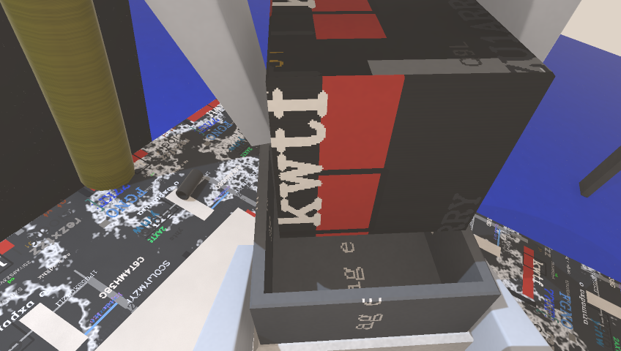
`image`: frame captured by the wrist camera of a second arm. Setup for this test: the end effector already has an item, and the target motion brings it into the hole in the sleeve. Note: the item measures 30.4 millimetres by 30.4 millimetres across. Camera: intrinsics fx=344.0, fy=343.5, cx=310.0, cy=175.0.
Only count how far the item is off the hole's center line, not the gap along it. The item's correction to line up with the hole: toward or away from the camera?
Toward
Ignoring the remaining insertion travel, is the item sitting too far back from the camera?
Yes.
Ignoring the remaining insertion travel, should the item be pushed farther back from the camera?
No.
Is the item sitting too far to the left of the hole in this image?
Yes
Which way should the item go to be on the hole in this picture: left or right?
right
